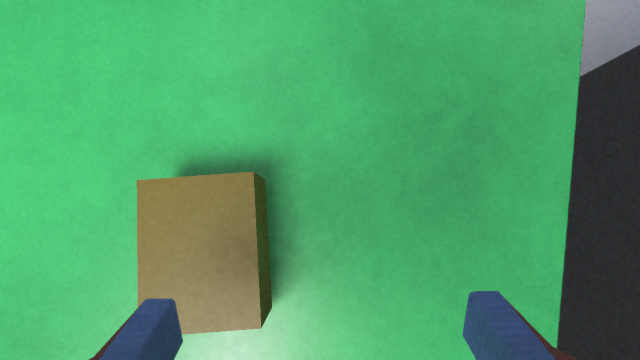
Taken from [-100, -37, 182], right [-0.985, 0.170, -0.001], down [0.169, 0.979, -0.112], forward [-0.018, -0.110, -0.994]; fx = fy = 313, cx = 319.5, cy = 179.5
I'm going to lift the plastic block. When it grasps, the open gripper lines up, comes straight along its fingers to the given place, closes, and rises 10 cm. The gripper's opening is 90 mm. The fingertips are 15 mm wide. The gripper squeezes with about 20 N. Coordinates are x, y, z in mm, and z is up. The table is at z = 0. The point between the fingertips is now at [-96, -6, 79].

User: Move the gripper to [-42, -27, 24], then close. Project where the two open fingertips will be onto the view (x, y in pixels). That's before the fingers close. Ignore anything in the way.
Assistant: [115, 259] and [297, 255]

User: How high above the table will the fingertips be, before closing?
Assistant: 24 mm

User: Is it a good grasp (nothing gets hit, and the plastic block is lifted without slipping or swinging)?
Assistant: Yes.
